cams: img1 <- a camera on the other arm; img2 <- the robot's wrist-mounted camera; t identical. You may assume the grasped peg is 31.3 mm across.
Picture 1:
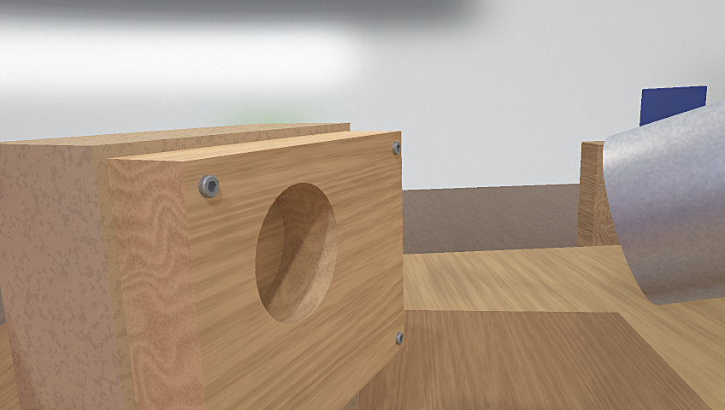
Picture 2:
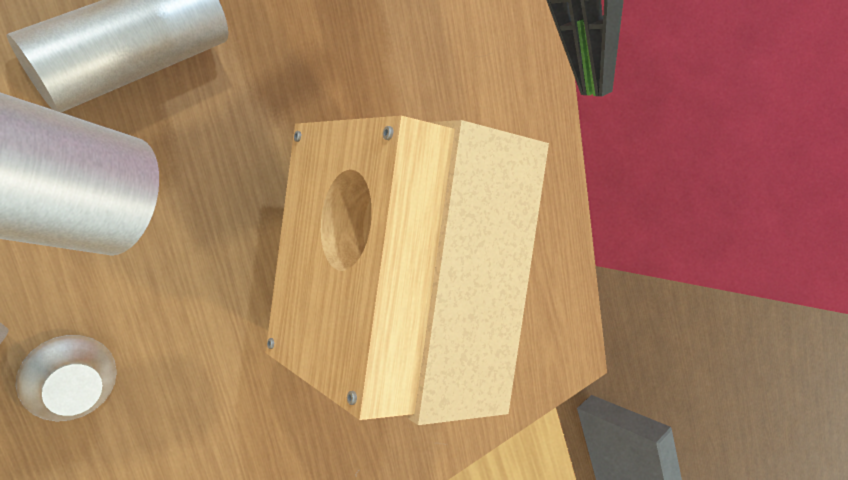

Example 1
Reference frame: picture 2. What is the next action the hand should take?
Tilt the grasped peg's tail end 6.6 deg toward the bottom of the picture and 20.3 deg away from the viewer, pivoting on its tip. Shift the grasped peg 14.9 mm away from the viewer. Then guide it straight in.
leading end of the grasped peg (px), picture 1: [635, 218]
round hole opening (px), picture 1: [301, 253]
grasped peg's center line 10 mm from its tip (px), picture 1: [698, 204]
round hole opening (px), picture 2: [344, 220]
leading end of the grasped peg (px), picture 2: [121, 195]
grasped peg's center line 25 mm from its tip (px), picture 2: [16, 170]
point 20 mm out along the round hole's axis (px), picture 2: [291, 213]
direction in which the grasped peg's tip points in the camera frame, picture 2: [0.52, 0.16, 0.84]
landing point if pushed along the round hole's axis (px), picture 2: [366, 224]
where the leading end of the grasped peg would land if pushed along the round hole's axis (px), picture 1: [298, 195]
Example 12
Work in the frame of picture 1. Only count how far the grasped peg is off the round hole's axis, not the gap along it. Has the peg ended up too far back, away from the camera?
No
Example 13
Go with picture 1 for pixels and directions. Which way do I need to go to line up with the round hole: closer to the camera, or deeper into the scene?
Deeper into the scene.
